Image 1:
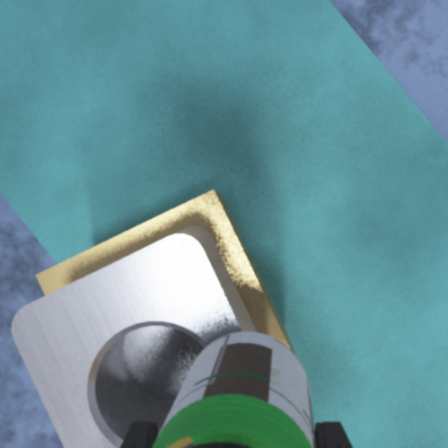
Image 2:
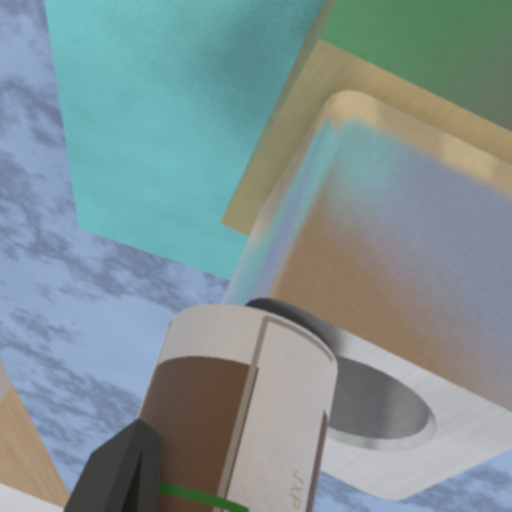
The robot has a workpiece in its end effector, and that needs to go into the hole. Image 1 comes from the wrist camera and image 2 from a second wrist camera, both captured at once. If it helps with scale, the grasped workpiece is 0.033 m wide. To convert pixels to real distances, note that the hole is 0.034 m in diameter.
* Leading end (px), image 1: (247, 392)
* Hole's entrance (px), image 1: (155, 389)
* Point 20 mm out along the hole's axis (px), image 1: (144, 416)
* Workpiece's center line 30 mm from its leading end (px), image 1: (238, 444)
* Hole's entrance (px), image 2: (342, 403)
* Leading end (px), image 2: (251, 350)
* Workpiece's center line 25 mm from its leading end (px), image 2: (217, 481)
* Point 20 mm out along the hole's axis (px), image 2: (315, 499)
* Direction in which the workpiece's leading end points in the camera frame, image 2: [0.26, -0.74, 0.62]
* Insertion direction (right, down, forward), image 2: [0.35, -0.71, 0.61]
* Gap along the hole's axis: 4 mm
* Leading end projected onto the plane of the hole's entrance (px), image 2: (257, 334)
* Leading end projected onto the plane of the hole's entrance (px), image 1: (247, 388)
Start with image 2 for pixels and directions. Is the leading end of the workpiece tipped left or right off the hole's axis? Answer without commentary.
Left
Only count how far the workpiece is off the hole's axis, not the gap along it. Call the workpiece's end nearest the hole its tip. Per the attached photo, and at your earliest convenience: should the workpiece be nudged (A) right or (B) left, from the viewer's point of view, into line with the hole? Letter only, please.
A
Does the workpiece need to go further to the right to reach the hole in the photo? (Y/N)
Y
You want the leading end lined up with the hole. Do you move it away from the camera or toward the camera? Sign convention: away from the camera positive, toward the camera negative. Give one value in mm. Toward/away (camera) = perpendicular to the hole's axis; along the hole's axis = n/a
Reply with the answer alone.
+15
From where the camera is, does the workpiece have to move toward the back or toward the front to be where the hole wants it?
back
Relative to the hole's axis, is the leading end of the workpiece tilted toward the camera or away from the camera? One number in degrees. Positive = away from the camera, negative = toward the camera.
-1
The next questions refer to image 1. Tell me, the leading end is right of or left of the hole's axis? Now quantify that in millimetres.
Right, 25 mm
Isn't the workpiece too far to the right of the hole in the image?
Yes
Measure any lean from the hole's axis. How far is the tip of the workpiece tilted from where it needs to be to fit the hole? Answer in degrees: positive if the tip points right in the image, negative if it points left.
+4°
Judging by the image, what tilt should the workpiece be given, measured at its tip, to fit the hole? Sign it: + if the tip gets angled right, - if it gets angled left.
-4°
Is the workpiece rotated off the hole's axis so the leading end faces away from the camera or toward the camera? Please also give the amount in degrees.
Toward, 3°
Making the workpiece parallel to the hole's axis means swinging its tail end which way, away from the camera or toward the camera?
Toward
